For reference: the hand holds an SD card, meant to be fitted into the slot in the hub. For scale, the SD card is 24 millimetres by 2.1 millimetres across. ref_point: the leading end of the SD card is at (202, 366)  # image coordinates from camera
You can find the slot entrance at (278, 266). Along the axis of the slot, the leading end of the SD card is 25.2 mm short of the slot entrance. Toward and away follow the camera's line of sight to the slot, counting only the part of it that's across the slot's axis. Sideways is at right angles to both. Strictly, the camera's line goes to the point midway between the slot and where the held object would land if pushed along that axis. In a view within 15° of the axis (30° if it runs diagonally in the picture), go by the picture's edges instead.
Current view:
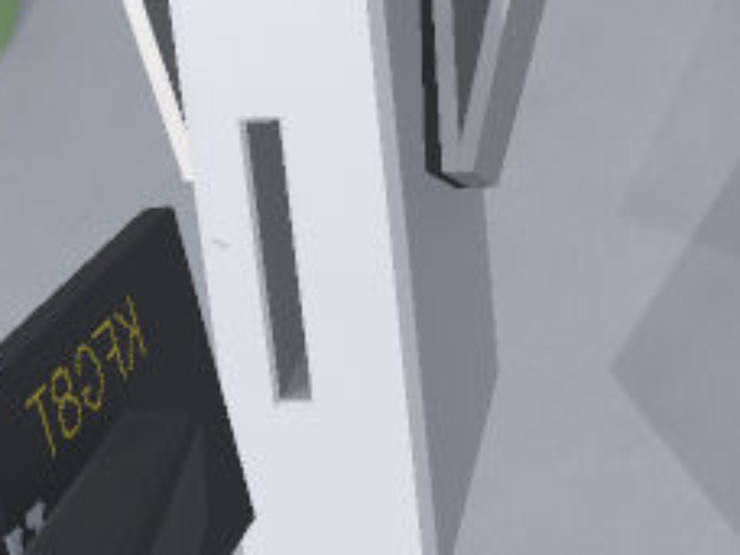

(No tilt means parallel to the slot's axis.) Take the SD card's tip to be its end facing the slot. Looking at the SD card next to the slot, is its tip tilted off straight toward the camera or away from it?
Its tip is tilted off toward the camera.

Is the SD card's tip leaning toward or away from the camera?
It's leaning toward the camera.

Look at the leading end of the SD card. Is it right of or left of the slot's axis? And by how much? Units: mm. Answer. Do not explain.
left, 1.2 mm

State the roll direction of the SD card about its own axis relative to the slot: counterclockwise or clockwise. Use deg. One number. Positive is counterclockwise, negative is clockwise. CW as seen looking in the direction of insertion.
7

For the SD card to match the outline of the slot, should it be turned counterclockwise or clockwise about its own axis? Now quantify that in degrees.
clockwise, 7°

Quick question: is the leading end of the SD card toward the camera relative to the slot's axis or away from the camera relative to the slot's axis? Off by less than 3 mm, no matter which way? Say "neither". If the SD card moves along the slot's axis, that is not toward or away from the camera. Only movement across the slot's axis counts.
neither

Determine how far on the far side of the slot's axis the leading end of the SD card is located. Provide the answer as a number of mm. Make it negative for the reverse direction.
-1.7

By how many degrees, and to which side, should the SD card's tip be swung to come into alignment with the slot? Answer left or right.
4 degrees, left

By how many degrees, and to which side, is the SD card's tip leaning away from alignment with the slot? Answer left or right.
4 degrees, right

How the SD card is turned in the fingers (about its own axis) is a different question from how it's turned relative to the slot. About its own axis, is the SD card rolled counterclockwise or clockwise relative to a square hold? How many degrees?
counterclockwise, 10°

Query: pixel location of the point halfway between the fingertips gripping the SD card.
(96, 459)

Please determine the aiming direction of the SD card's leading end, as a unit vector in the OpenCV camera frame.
[0.08, -0.35, 0.93]

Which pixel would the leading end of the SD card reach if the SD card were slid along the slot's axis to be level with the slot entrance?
(275, 243)

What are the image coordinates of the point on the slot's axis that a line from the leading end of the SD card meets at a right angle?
(206, 393)
